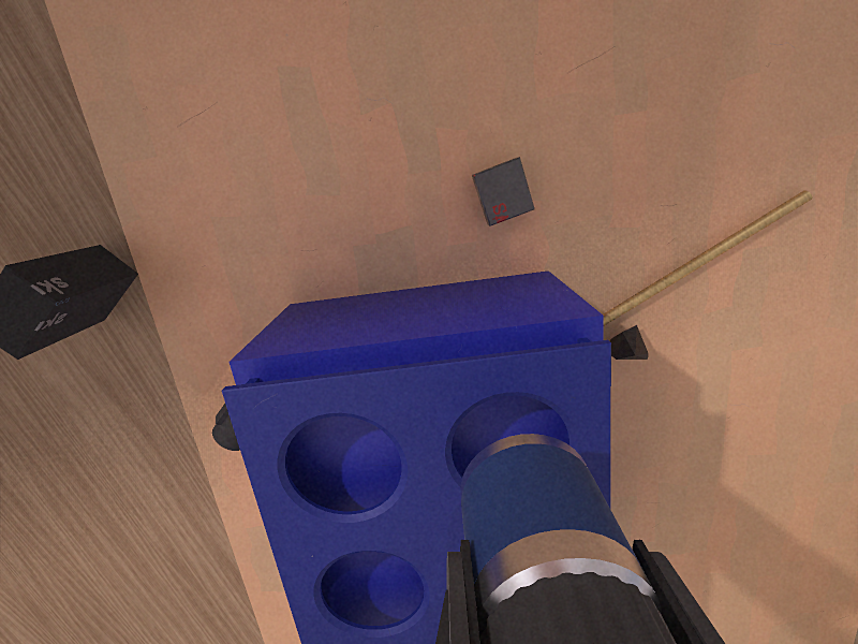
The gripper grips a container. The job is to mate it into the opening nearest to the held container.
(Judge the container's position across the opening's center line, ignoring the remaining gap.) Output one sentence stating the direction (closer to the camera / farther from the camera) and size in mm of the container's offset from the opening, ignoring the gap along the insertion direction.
The container is 3 mm closer to the camera.
